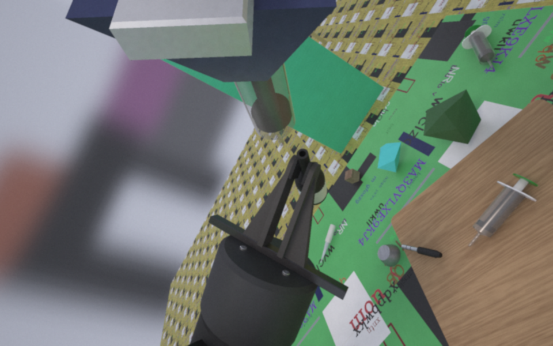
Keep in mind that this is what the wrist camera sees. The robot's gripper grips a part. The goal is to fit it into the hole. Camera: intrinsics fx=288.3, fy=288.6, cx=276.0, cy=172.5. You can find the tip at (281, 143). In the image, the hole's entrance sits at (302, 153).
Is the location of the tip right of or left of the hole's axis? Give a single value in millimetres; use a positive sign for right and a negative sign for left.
-9.7
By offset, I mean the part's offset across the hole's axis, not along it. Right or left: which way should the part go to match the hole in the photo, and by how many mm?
Right, 9.7 mm
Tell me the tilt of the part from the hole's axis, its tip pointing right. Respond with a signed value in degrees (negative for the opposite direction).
-2.1
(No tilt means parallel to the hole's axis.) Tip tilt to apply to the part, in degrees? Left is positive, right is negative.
-2.1°
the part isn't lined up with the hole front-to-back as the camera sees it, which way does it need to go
forward, toward the camera
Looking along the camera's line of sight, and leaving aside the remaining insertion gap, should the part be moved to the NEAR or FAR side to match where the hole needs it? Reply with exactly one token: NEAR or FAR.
NEAR
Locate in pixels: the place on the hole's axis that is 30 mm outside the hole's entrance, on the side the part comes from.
(294, 127)
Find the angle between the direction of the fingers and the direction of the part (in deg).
7.6
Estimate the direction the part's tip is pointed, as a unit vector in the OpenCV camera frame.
[0.17, 0.40, 0.90]
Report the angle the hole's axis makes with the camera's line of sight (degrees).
28.5
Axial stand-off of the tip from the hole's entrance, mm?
14.2 mm
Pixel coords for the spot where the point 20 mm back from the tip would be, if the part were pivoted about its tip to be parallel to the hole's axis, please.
(274, 124)
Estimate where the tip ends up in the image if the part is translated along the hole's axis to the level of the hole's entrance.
(286, 155)
